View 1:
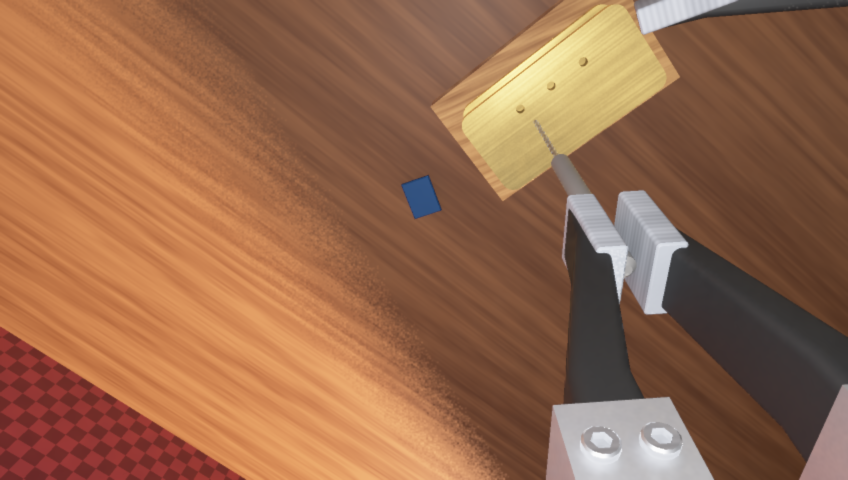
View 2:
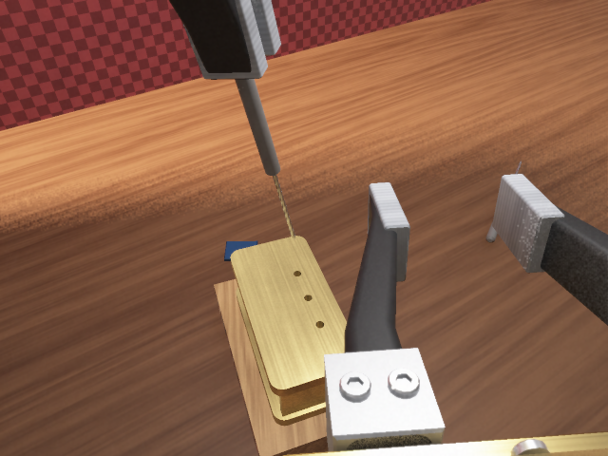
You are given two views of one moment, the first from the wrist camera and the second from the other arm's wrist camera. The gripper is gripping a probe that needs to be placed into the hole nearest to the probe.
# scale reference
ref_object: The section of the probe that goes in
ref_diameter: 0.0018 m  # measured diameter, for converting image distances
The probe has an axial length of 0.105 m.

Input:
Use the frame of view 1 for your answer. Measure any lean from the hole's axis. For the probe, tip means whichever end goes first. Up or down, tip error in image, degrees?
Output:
Up 8.8°

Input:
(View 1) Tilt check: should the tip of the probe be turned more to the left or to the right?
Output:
right

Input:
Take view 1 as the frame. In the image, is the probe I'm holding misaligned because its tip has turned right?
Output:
No

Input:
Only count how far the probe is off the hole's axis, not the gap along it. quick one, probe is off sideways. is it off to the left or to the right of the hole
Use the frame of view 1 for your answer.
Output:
to the right
